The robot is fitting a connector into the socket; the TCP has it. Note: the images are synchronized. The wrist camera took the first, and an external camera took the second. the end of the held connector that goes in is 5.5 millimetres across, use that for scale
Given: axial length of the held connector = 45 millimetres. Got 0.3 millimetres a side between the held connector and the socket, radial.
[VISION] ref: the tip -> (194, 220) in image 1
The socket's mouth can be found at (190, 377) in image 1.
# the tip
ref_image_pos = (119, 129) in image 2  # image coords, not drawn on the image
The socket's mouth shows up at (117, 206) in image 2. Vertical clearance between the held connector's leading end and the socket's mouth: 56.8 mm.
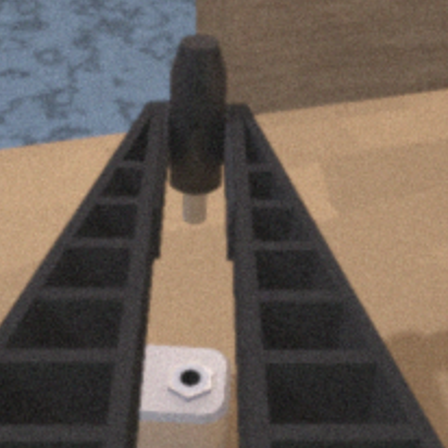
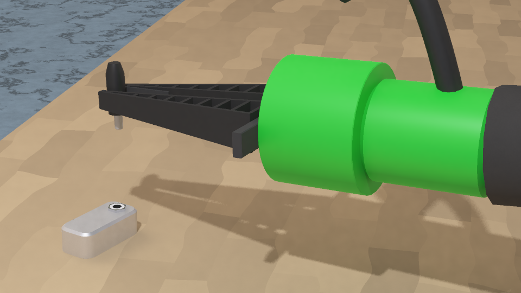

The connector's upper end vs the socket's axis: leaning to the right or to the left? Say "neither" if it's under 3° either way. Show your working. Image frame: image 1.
Tip at (194, 220)
30 mm back along its center line: (197, 105)
If it were straight, that would be at (197, 109)
The difference has a component of 0.1 px to the left
At about 4.68 px/mm, that's 0.1 / 4.68 = 0.0 mm
Its upper end leans asin(0.0 / 30) = 0° that way
=> neither
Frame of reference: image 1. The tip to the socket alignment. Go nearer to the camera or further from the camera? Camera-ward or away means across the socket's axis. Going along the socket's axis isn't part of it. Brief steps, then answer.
Image 1: tip at (194, 220), socket at (190, 377)
Image 2: tip at (119, 129), socket at (117, 206)
Let g be the gap along the axis, d the offset away from image 1's camera, and s the offset to the right in image 1
s ≈ -0.1 mm
In image 1 it looks 34.9 mm out along the axis: 0.66 g + 0.75 d = 34.9
In image 2 it looks 2.5 mm across the axis (right is positive): -0.81 d + 0.59 s = 2.5
Solving: g = 56.5 mm, d = -3.2 mm
=> Further
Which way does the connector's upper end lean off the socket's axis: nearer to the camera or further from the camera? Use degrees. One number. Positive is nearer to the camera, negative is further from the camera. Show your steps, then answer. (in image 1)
If it were straight, the connector would be seen about 52° from end-on
It's seen about 55° from end-on
Its upper end leans 55 - 52 = 3° further from the camera, so its tip points nearer to the camera
=> -3
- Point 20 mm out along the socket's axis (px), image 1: (191, 324)
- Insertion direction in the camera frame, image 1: [-0.07, 0.85, 0.52]
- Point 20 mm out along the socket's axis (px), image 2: (116, 179)
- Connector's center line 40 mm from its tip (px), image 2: (114, 70)
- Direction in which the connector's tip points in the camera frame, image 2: [0.02, 0.95, 0.32]
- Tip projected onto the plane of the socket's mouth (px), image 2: (120, 207)
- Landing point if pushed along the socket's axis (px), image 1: (189, 387)
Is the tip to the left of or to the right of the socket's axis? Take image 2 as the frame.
Right
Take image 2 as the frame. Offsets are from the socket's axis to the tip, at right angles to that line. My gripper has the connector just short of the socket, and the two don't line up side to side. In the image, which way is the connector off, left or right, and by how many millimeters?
Right, 2.5 mm
